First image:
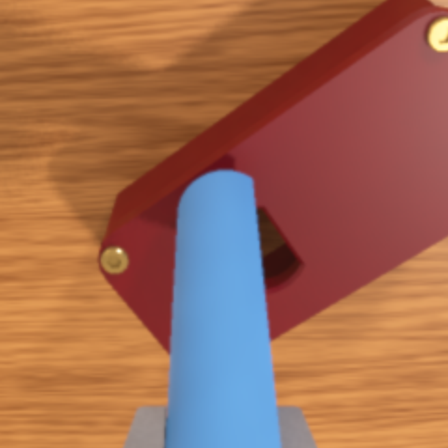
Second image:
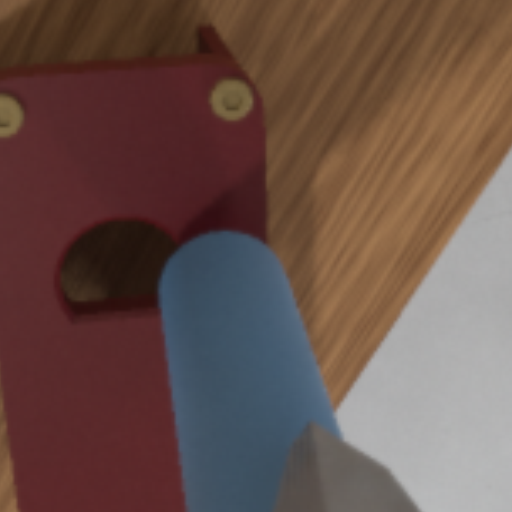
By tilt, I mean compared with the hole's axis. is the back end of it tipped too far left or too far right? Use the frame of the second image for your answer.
left
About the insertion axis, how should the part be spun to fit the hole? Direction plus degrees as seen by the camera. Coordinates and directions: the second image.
CCW 35.6°
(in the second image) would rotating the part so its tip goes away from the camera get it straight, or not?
no
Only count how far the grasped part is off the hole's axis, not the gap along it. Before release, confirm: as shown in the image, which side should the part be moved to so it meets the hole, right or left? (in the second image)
Left
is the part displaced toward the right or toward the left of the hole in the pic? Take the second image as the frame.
toward the right
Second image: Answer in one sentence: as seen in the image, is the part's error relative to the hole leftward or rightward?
Its error is rightward.
